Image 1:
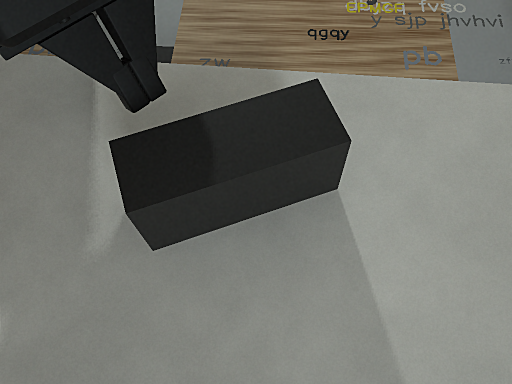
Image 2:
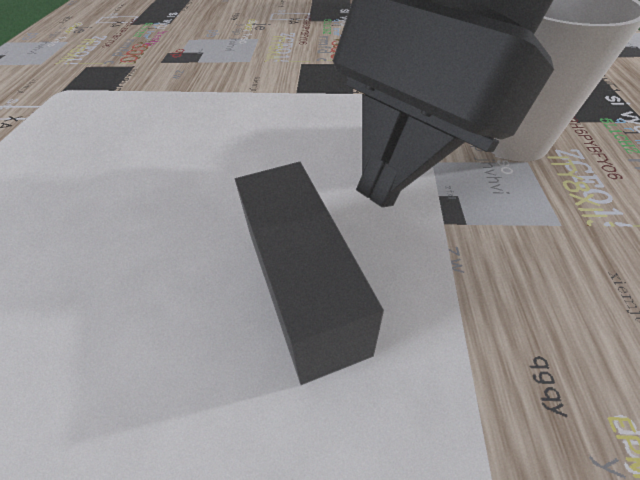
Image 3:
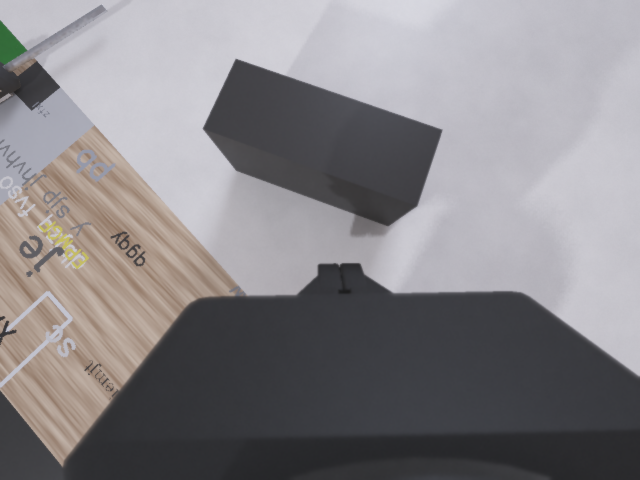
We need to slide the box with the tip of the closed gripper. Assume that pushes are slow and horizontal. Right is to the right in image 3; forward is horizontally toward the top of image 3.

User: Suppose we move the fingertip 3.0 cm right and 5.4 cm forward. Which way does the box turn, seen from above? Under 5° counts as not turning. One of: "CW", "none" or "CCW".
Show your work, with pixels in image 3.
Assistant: The push goes from [339, 274] to [393, 172].
In image 3, it goes mostly up.
The center of mass is at [322, 153].
The push's line passes right of the center of mass.
Pushing up, right of the center of mass, turns it counterclockwise.
Answer: CCW

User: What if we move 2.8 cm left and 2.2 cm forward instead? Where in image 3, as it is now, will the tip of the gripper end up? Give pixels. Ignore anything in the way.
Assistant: [285, 232]

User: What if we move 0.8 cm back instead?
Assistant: [339, 291]

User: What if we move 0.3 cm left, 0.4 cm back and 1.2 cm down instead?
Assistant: [332, 282]

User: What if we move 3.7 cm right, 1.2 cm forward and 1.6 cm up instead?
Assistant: [425, 247]
